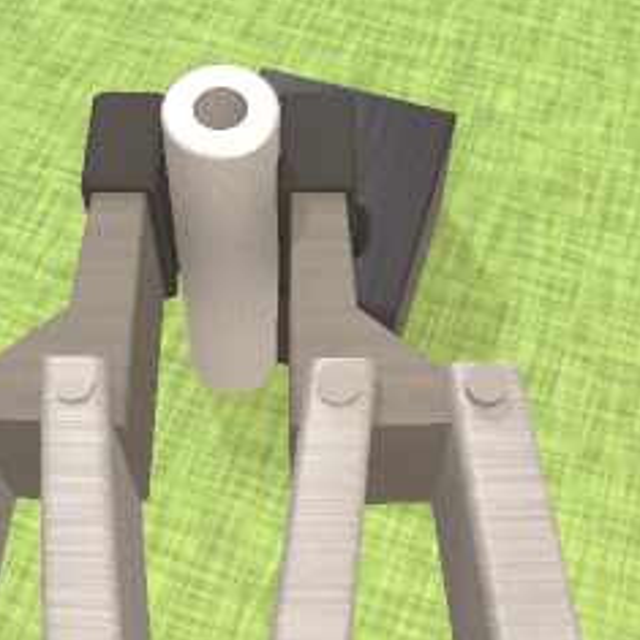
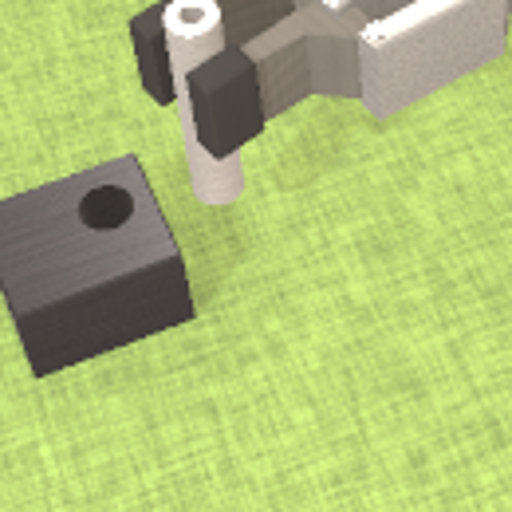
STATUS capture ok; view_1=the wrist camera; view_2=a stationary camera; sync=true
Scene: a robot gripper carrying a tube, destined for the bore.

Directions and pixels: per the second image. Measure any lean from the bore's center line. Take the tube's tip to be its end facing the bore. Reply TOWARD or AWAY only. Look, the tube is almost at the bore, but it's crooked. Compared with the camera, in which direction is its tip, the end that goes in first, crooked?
TOWARD
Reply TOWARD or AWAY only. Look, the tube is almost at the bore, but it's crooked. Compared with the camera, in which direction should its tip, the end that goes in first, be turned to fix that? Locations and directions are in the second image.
AWAY
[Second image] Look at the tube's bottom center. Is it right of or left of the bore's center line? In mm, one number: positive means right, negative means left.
29.2
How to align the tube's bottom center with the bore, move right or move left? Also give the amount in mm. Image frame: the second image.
left, 29.2 mm
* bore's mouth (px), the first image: (330, 229)
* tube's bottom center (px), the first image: (233, 354)
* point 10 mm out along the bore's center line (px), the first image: (331, 194)
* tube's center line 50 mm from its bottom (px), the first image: (223, 170)
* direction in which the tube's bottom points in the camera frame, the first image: [-0.03, 0.56, 0.83]
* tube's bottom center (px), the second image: (218, 185)
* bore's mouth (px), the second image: (106, 207)
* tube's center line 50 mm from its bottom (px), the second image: (197, 51)
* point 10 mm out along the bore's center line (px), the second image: (100, 183)
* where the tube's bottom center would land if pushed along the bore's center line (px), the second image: (219, 190)
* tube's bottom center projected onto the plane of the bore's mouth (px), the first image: (234, 361)
